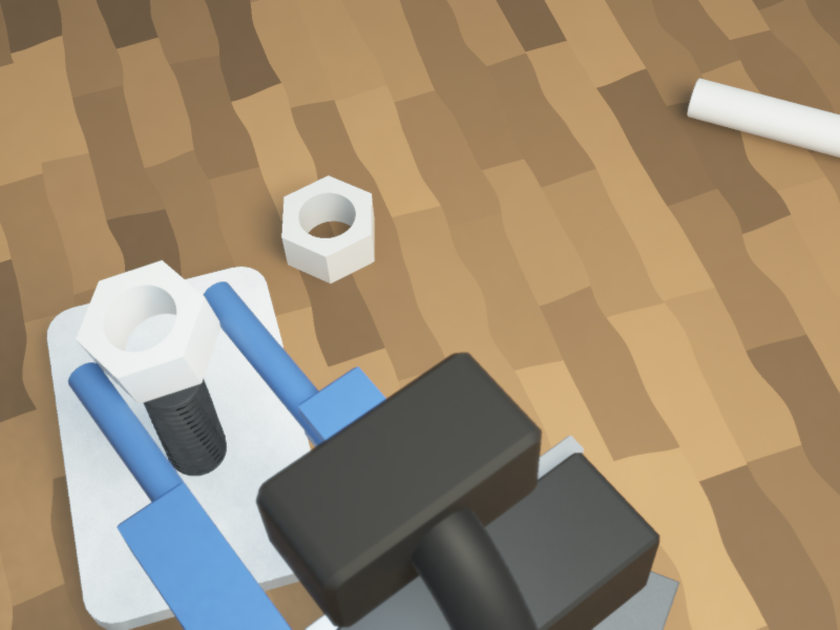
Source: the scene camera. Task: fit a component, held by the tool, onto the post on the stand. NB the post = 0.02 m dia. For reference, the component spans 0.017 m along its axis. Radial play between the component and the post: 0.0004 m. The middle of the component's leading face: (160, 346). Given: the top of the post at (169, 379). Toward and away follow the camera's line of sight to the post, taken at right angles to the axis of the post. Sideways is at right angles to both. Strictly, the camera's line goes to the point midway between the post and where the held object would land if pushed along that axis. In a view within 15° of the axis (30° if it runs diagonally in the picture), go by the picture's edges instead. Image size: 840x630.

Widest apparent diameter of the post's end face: 62 px
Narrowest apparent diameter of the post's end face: 51 px
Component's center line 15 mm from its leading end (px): (142, 321)
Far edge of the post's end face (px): (159, 356)
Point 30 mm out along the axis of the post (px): (146, 325)
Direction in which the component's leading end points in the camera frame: [0.14, 0.47, 0.87]
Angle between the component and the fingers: 90°
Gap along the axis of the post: 1.85 cm
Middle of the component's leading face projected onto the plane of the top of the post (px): (173, 378)
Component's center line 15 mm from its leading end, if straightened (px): (148, 317)
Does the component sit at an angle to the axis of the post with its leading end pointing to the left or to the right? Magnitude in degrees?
Right, 8°
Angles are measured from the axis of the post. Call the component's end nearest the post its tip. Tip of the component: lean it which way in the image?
Left
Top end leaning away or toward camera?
toward
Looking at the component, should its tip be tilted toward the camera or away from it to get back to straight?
toward
